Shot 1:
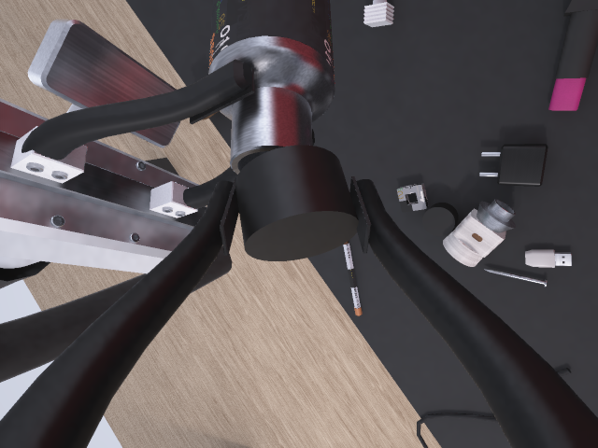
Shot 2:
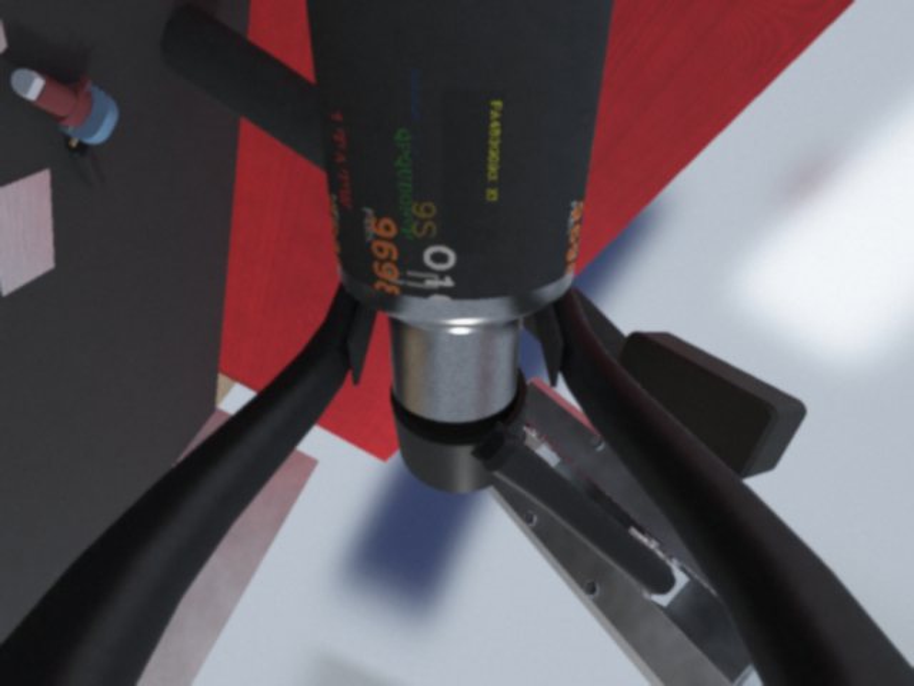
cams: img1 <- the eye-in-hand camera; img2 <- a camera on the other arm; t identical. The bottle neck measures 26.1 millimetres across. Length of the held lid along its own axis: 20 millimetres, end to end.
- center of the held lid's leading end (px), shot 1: (289, 179)
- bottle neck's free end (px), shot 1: (271, 167)
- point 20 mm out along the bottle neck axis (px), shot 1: (271, 228)
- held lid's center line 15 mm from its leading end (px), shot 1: (299, 224)
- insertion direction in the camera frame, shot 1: [-0.02, -0.96, 0.28]
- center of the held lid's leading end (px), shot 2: (458, 387)
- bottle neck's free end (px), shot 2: (454, 383)
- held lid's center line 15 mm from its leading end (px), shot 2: (459, 425)
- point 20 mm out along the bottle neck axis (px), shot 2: (453, 453)
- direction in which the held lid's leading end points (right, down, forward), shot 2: [-0.02, -0.71, -0.71]
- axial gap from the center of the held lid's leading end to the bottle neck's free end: 6.1 mm
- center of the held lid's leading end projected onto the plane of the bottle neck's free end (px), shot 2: (459, 364)
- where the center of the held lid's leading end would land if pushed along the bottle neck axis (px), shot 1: (288, 160)
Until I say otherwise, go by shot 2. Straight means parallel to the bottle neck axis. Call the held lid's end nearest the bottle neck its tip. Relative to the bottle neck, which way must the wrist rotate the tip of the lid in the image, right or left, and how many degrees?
Right, 2 degrees
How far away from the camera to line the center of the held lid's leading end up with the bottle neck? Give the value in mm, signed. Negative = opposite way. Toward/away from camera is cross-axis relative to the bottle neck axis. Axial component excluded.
-7.0
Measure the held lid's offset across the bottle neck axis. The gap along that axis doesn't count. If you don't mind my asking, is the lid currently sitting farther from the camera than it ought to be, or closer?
farther
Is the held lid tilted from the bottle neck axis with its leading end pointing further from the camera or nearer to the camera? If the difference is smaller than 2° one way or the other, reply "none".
nearer
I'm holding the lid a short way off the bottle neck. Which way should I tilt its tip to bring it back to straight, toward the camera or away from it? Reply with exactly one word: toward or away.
away
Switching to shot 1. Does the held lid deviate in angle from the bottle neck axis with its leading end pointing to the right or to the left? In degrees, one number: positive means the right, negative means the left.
-10
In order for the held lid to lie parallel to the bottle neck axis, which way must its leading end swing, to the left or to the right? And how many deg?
right, 10°
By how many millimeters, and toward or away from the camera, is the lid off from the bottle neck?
4.7 mm toward the camera.
